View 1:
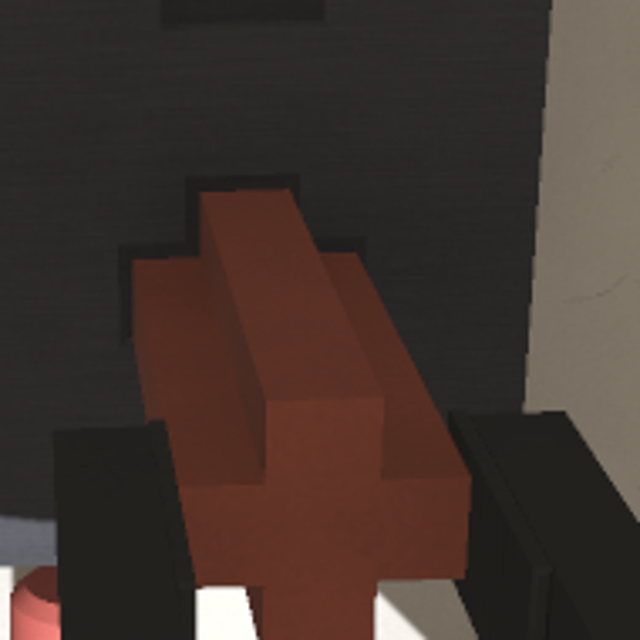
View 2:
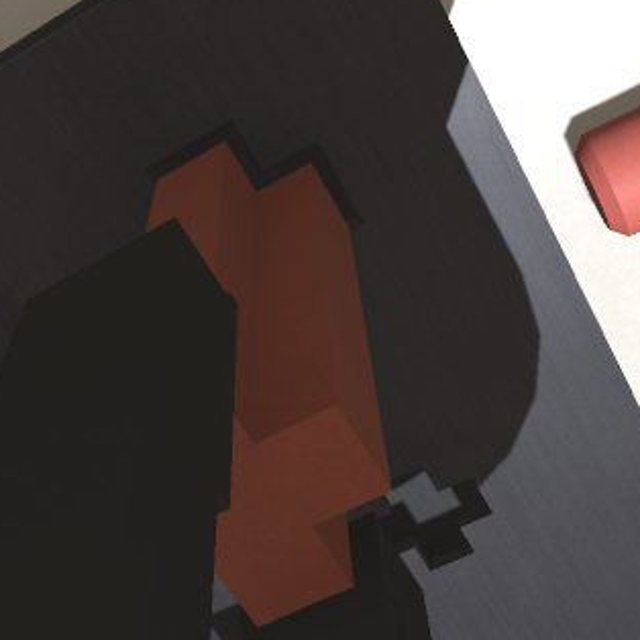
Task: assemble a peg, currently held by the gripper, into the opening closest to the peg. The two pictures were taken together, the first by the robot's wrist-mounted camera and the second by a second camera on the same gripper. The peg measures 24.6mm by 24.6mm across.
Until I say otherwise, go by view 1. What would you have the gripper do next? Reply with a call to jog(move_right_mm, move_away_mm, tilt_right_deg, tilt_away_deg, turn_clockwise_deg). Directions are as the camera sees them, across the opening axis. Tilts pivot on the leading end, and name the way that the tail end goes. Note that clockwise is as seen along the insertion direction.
jog(-0.1, 0.2, 0, 0, 0)
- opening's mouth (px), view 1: (241, 293)
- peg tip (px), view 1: (243, 296)
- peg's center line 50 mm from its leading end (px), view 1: (312, 506)
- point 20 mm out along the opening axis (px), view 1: (265, 363)
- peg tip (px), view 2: (243, 242)
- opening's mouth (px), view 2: (244, 235)
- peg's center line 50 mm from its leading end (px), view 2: (234, 475)
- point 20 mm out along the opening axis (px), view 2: (242, 307)
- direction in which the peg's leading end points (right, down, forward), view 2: [0.02, -0.51, 0.86]
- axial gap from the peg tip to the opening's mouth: 1.8 mm
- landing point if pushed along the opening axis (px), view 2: (243, 236)
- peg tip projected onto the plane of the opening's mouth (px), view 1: (241, 290)
